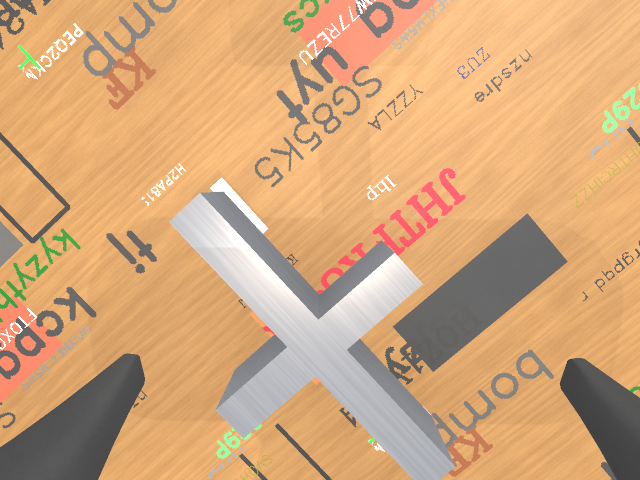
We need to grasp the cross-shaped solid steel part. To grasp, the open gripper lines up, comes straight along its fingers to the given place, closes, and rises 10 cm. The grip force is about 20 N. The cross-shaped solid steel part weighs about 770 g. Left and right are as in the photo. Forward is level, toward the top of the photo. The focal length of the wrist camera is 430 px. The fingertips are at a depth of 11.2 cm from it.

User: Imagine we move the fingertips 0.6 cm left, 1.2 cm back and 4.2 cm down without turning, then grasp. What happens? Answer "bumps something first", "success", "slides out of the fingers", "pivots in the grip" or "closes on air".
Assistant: success
